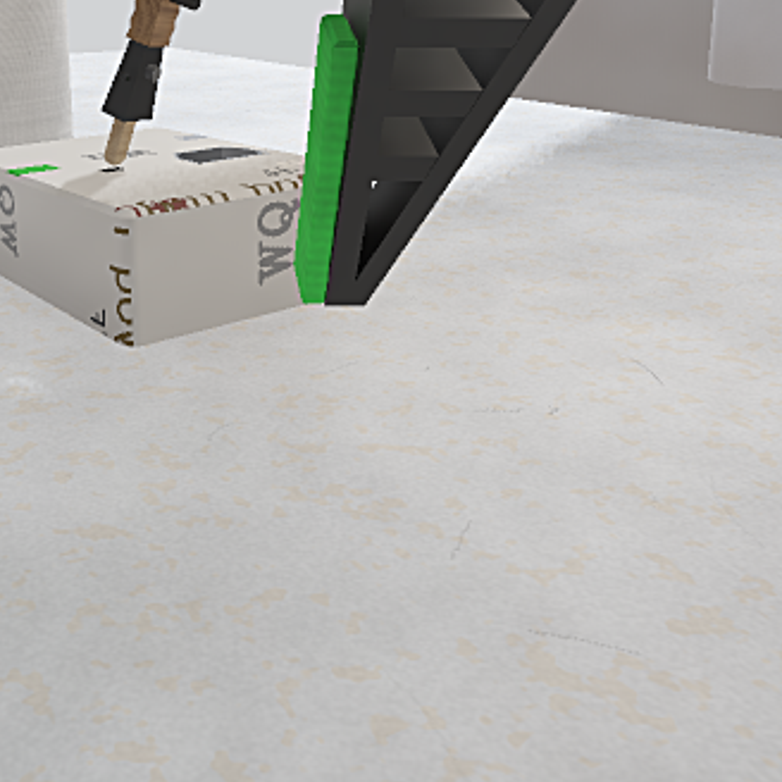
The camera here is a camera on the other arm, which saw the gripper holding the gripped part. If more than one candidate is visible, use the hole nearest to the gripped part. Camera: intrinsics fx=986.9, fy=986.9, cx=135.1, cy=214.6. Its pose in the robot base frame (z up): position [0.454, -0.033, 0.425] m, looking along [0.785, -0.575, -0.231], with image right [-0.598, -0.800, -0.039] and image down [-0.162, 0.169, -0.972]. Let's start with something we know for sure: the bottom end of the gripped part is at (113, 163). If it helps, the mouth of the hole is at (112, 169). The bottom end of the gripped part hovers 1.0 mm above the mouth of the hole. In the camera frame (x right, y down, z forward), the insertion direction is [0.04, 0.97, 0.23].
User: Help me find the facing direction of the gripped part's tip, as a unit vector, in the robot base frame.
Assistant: [0.28, 0.17, -0.94]
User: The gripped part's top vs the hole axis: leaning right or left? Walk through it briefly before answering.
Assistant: Tip at (113, 163)
30 mm back along its center line: (152, 22)
If it were straight, that would be at (106, 15)
The difference has a component of 45.9 px right
At about 5.06 px/mm, that's 45.9 / 5.06 = 9.1 mm
Its top leans asin(9.1 / 30) = 18° that way, so its tip points left
So: Right
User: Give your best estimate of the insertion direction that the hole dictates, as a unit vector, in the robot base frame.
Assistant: [0.00, 0.00, -1.00]
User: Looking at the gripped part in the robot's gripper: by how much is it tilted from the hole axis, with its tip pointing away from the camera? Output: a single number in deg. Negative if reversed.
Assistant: 8
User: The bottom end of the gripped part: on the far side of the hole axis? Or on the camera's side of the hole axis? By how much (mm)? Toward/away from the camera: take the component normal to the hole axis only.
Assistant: Unclear from this view: somewhere between 2.0 mm to the camera's side and 9.0 mm to the far side. A closer look or another angle would help.
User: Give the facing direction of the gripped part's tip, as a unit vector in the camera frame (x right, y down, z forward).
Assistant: [-0.27, 0.90, 0.34]
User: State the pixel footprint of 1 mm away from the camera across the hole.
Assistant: 0.9
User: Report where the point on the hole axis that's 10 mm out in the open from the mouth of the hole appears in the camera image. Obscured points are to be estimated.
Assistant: (110, 121)
